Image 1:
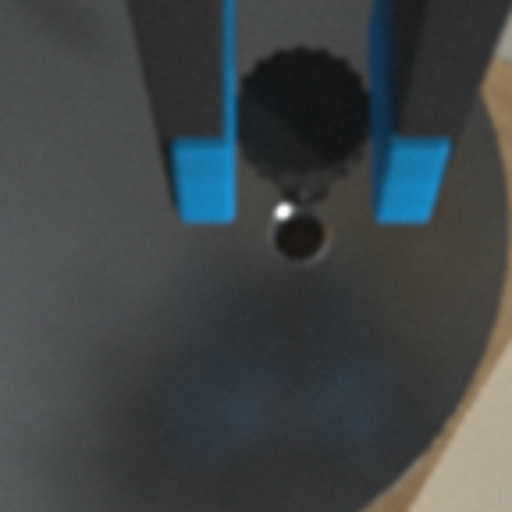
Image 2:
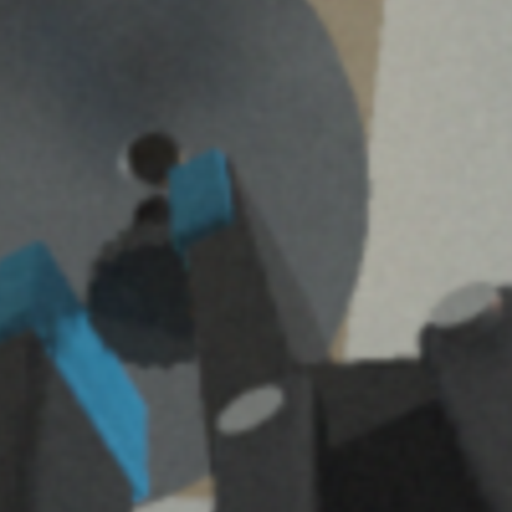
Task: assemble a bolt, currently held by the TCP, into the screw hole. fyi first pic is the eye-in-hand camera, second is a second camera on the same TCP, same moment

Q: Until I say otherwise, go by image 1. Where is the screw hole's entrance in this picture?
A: (299, 234)
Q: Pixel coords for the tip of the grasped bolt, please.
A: (304, 185)
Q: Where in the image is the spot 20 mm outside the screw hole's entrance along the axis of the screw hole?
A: (304, 178)
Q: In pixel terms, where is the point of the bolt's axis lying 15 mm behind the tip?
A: (303, 137)
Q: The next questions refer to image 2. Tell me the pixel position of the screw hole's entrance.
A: (152, 160)
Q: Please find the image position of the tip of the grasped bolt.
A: (158, 217)
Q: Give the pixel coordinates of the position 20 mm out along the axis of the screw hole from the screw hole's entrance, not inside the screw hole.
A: (157, 220)
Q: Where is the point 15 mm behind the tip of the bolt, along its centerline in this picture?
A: (156, 273)
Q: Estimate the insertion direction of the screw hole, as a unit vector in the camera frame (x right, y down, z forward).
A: [-0.08, -0.36, 0.93]
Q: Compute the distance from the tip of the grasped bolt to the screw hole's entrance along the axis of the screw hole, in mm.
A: 19
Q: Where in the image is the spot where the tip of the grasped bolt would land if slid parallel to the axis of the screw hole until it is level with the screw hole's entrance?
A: (154, 162)
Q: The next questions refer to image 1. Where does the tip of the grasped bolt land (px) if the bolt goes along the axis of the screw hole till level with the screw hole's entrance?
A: (300, 236)
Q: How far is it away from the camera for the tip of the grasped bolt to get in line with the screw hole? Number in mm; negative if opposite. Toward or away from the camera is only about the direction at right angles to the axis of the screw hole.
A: 0
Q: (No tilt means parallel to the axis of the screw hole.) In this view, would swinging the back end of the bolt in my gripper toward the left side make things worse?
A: Yes
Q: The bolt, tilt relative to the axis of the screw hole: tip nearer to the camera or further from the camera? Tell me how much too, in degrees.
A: 0°
